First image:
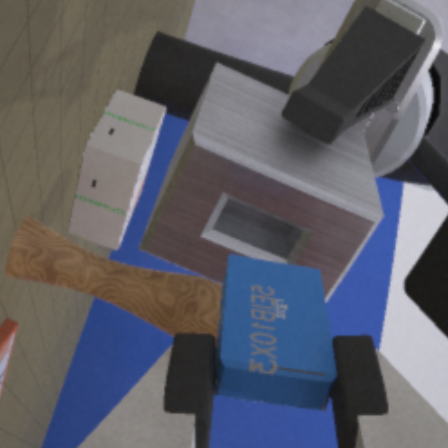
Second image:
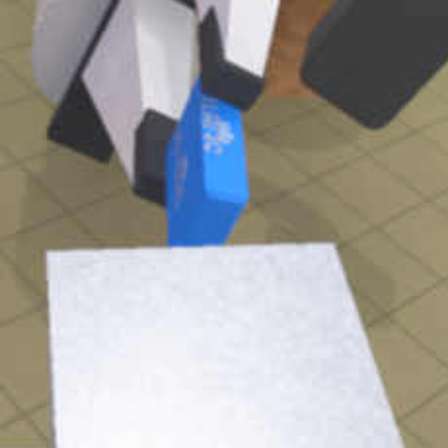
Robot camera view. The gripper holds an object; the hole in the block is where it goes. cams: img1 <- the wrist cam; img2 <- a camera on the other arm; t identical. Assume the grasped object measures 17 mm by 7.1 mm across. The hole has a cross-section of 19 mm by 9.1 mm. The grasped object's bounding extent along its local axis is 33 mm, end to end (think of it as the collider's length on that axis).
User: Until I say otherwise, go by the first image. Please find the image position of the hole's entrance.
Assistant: x=257, y=234
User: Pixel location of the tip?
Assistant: x=270, y=276
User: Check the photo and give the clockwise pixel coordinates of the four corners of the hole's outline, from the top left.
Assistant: x=227, y=202, x=303, y=235, x=286, y=264, x=211, y=233
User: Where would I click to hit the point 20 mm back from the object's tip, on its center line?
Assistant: x=272, y=338
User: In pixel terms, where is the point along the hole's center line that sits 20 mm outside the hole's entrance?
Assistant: x=252, y=287
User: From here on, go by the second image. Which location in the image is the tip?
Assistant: x=206, y=237
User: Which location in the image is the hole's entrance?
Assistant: x=174, y=365
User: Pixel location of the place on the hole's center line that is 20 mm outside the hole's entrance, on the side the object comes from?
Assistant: x=158, y=266
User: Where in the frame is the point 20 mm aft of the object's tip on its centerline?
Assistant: x=202, y=159
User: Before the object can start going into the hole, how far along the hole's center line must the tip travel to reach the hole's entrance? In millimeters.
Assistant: 26.2 mm
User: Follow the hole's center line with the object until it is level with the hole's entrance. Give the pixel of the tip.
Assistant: x=233, y=362
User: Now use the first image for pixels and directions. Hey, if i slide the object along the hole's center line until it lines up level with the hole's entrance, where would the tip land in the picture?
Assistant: x=274, y=205
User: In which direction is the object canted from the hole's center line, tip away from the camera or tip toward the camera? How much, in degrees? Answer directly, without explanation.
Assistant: 6 deg away
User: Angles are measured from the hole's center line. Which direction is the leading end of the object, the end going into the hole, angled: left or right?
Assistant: left
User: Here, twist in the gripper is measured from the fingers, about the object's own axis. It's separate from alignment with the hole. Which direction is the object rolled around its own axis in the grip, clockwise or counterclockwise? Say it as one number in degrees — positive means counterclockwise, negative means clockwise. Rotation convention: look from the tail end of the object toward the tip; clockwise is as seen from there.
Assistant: -10
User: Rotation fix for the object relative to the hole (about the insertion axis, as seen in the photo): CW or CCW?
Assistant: CW
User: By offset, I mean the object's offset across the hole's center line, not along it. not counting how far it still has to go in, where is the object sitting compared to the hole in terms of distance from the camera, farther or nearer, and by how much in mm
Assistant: nearer, 7.9 mm
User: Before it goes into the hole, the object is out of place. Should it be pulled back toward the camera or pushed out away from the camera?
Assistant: Pushed out
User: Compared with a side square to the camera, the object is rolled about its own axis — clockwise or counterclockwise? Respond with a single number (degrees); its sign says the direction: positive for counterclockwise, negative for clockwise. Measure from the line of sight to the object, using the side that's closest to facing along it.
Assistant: -14
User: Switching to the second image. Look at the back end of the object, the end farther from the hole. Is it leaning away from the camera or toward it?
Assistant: Away
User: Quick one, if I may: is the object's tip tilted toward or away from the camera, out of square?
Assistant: Toward
